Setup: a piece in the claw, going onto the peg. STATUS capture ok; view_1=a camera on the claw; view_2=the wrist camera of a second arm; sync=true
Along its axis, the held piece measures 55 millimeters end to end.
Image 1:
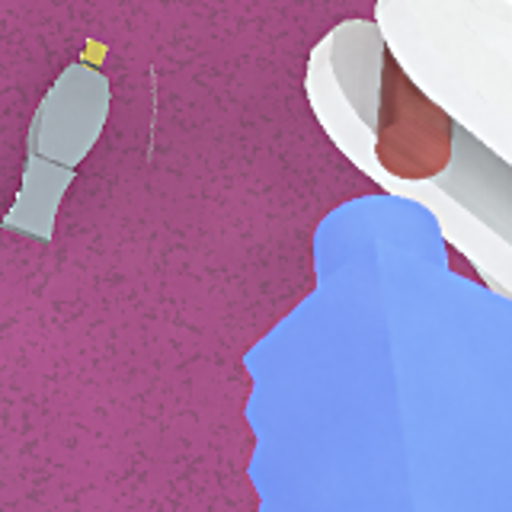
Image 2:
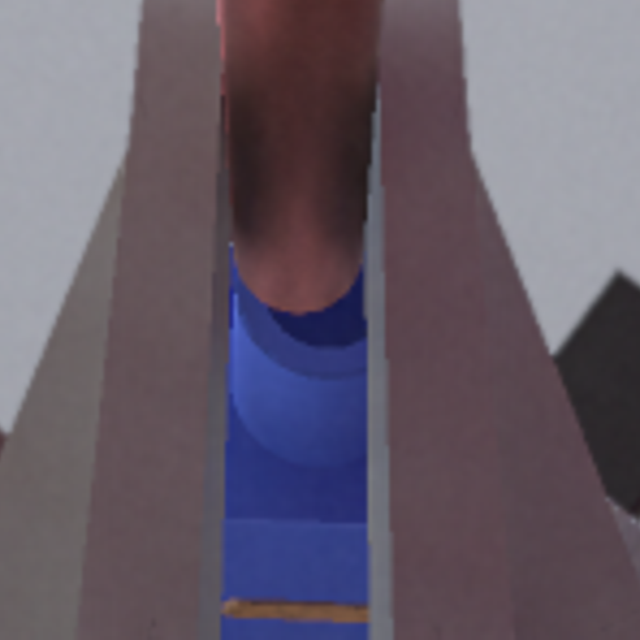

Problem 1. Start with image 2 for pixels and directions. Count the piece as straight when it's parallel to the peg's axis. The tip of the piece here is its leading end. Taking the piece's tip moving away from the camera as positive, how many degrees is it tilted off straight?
10°
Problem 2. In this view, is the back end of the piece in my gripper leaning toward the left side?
Yes
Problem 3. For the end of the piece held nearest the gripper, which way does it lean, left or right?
left
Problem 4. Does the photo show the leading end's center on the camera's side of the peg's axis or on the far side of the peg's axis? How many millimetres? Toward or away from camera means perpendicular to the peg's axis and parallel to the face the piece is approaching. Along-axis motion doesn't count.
Far side, 2 mm
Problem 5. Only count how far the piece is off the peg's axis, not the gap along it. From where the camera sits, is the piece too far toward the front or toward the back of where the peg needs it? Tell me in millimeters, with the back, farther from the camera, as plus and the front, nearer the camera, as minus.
+2 mm
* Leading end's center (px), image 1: (377, 237)
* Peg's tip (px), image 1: (413, 150)
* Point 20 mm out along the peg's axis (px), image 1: (405, 300)
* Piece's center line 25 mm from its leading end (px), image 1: (413, 480)
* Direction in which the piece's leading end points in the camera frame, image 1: [-0.11, -0.69, 0.71]
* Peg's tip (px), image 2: (298, 244)
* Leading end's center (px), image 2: (327, 285)
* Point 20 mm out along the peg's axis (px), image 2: (297, 362)
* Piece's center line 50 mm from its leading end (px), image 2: (294, 632)
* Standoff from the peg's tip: 12 mm
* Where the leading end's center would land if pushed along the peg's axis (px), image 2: (330, 207)
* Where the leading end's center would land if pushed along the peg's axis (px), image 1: (384, 150)
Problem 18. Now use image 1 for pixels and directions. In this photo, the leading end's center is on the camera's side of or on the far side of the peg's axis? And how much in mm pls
0 mm
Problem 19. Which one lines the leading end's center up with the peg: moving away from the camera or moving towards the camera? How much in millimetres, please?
0 mm
